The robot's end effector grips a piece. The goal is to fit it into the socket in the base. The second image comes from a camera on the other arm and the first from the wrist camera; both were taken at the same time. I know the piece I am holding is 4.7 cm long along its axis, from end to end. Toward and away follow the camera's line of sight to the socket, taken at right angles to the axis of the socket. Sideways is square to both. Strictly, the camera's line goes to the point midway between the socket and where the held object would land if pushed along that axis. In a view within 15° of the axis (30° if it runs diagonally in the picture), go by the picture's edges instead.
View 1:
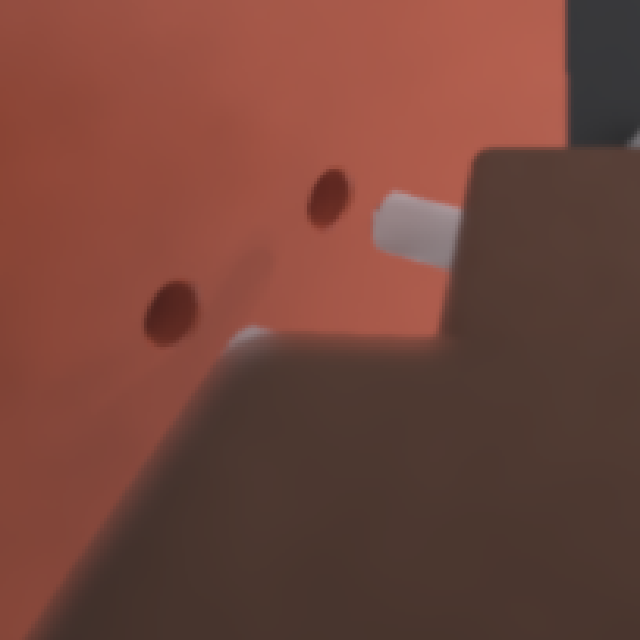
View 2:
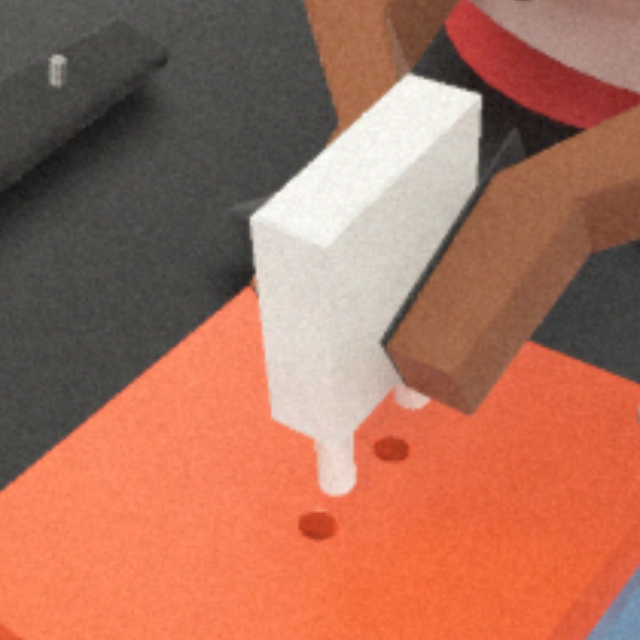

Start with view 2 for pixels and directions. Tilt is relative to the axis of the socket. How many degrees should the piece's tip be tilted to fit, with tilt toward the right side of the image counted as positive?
-2°
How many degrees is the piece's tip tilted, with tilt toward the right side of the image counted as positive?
2°
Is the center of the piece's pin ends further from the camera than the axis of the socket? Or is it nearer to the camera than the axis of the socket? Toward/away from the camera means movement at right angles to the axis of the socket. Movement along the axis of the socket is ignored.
Further
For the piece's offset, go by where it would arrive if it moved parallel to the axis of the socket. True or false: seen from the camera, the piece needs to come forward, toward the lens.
True
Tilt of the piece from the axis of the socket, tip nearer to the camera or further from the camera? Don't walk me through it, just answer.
Further
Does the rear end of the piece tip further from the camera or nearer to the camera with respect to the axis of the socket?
Nearer
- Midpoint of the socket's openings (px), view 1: [257, 254]
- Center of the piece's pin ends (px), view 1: [316, 283]
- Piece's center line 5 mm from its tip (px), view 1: [373, 303]
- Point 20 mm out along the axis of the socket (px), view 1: [470, 343]
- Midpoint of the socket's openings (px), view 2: [355, 484]
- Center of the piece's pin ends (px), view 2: [375, 441]
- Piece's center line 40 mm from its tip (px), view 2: [370, 204]
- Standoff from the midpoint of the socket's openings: 0.008 m
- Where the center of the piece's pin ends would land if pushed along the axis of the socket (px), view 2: [373, 481]
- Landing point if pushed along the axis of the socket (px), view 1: [236, 249]
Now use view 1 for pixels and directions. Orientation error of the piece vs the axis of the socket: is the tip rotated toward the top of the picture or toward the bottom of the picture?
Down
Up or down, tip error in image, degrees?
Down 4°
